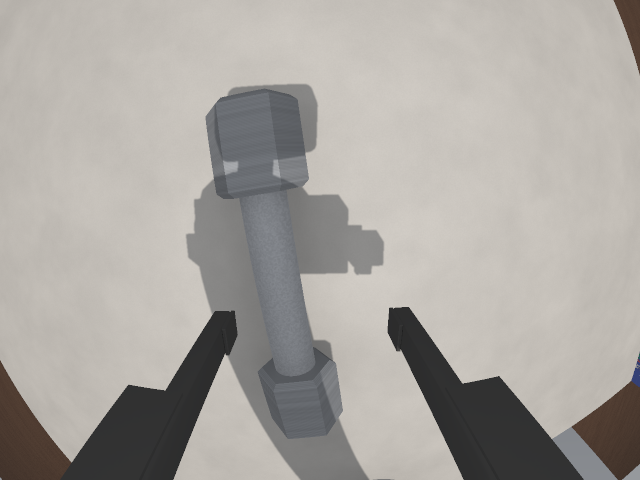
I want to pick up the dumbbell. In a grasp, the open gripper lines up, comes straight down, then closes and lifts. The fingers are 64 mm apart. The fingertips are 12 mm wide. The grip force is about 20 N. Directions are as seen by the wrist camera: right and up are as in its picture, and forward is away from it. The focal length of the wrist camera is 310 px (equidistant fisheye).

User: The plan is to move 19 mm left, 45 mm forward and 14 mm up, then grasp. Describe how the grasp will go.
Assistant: It's held firmly, and lifts cleanly.

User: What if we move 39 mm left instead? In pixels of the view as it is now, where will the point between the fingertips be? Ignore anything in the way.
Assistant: (221, 319)

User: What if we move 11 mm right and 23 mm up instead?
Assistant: (339, 267)
